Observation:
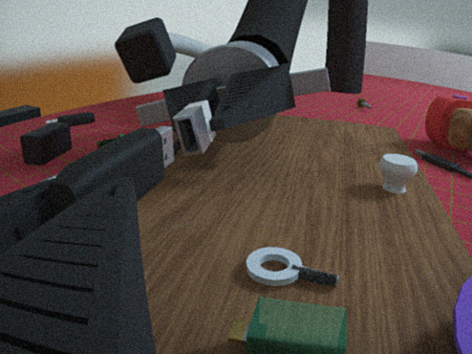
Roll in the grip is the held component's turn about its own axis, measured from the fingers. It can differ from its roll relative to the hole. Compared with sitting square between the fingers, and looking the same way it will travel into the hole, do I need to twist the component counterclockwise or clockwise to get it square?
counterclockwise

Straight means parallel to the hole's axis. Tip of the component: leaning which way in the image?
Right

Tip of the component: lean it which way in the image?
Left

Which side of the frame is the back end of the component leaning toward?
Left

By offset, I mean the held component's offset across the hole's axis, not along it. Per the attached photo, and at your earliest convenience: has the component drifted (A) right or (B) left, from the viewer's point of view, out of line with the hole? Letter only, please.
B

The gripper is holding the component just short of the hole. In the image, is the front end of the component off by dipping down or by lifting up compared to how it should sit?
down

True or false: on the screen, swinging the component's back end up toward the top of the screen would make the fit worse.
True

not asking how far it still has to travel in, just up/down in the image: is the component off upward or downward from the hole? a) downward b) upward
b

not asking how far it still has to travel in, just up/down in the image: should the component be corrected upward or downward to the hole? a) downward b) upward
a

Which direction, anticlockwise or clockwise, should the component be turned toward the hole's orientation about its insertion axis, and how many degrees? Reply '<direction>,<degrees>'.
anticlockwise,13
